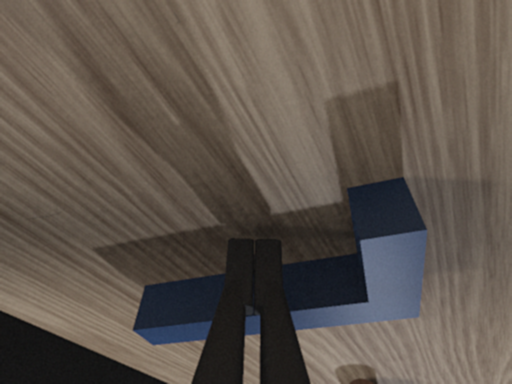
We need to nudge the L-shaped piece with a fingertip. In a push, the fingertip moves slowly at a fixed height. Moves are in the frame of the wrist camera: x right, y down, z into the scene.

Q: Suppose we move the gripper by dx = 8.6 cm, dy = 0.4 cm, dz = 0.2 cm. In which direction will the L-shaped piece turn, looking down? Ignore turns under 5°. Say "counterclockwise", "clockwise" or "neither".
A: clockwise

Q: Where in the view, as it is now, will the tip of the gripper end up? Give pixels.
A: (473, 254)

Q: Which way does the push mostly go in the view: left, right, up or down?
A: right

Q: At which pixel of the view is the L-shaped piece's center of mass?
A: (292, 288)
